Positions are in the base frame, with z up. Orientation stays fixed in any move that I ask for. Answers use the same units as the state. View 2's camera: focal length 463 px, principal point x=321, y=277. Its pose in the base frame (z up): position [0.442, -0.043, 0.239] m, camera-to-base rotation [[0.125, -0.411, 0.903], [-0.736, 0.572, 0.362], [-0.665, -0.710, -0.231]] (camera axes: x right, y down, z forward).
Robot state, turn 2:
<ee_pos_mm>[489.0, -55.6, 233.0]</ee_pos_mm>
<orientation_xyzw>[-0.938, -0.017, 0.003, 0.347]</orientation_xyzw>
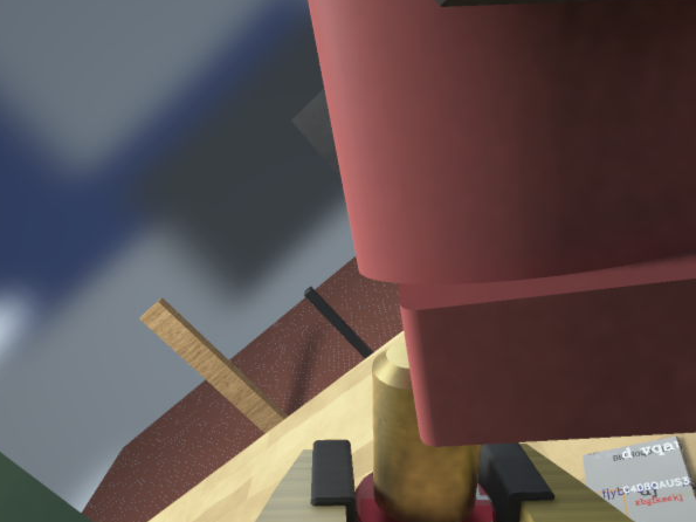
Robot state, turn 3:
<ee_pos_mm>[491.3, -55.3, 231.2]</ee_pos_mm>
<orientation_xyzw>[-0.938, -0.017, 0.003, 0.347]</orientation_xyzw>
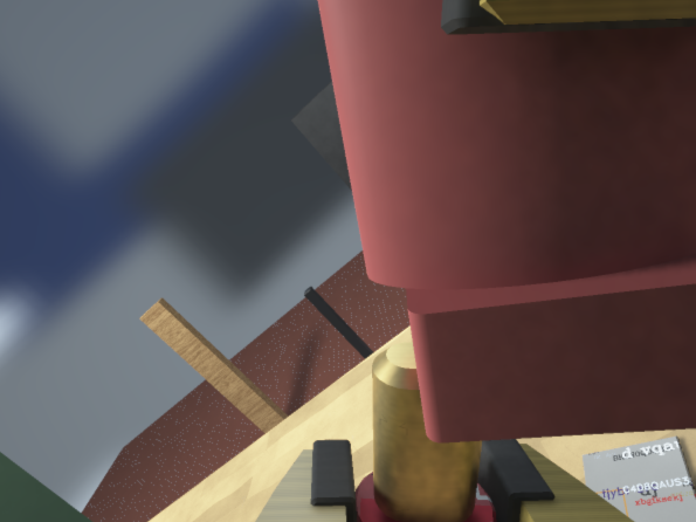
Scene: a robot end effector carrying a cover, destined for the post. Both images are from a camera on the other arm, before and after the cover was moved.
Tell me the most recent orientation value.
[-0.938, -0.017, 0.003, 0.347]
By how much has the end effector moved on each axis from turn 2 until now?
[2.3, 0.3, -1.8]
